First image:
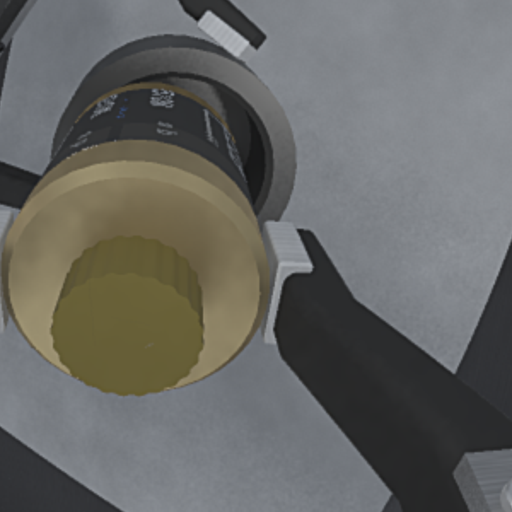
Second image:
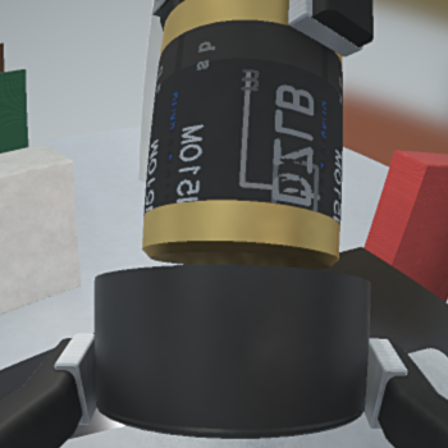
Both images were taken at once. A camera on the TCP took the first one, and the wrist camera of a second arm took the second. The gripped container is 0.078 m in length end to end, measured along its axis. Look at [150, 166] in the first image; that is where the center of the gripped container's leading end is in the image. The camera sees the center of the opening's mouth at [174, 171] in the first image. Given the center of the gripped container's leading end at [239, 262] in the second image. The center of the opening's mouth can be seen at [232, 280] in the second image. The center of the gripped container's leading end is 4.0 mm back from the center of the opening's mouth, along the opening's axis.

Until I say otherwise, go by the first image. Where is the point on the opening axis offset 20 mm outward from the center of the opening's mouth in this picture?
[177, 198]
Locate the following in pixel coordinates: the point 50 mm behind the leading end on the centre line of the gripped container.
[138, 252]
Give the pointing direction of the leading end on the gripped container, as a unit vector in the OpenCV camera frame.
[0.04, -0.53, 0.85]
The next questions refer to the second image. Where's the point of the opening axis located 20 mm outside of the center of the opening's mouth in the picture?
[234, 206]
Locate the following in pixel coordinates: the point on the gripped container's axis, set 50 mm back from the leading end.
[250, 79]
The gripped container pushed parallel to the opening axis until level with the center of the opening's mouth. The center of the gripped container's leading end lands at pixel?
[239, 278]
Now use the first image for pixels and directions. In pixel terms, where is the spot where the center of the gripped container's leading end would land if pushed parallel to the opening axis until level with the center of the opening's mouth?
[150, 161]
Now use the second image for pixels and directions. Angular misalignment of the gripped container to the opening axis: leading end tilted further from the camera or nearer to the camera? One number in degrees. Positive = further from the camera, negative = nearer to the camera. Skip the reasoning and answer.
+2
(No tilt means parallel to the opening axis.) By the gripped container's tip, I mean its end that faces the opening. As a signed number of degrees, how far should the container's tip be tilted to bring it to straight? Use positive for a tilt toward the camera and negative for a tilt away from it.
+2°
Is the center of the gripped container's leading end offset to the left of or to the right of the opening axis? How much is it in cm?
right, 0.17 cm
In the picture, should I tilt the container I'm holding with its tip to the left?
No
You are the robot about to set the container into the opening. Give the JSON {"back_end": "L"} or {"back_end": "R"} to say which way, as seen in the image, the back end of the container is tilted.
{"back_end": "R"}
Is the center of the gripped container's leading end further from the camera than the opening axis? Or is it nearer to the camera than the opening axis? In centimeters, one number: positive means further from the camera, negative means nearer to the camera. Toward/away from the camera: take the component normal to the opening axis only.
-0.70
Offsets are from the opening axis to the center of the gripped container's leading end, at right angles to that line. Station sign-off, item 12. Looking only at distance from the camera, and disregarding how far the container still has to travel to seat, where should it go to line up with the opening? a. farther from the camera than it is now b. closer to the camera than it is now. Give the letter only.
a
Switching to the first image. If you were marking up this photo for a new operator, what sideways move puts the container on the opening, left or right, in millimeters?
Right, 6.4 mm
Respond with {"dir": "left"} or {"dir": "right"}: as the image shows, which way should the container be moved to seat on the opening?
{"dir": "right"}
